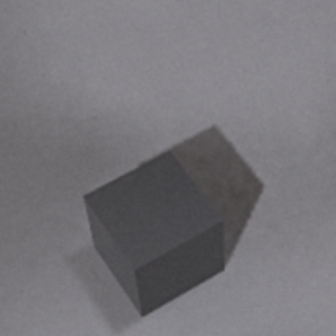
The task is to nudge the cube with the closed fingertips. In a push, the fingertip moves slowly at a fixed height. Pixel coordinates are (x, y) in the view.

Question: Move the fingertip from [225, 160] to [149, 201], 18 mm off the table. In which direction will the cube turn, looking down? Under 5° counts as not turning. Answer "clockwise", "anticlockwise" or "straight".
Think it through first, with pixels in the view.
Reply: In the view, it goes mostly left.
The center of mass is at [156, 234]. Projected to the push's height, it's at [155, 229].
The push's line passes above the center of mass.
Pushing left, above the center of mass, turns it counterclockwise.
Answer: anticlockwise
